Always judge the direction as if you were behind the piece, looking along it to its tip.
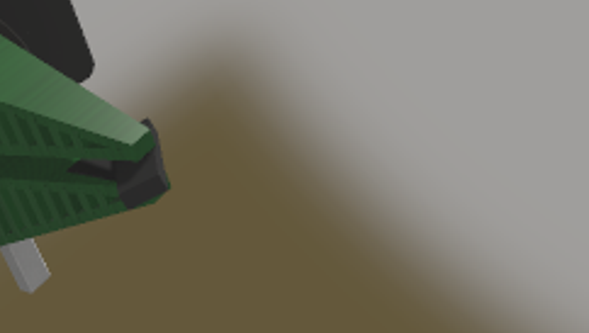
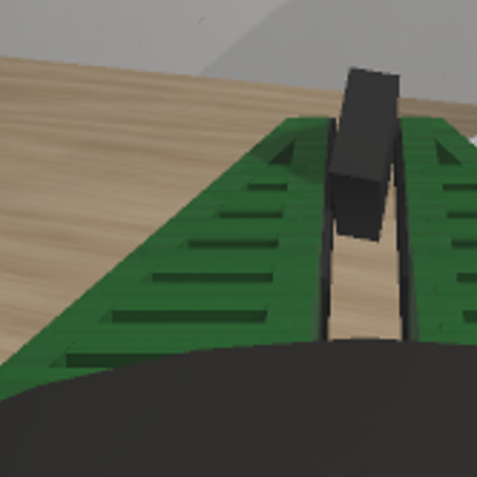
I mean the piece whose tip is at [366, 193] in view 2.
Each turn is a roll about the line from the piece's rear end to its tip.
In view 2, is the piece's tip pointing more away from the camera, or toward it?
Away

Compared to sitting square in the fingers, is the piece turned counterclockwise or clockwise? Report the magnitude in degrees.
10° clockwise
